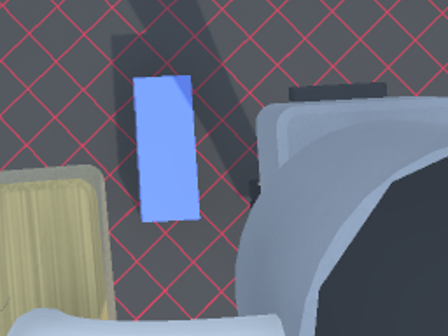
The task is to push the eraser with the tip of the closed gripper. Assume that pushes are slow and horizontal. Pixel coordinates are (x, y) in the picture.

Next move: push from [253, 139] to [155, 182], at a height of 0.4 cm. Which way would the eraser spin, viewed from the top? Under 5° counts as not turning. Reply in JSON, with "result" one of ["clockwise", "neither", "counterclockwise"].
{"result": "clockwise"}
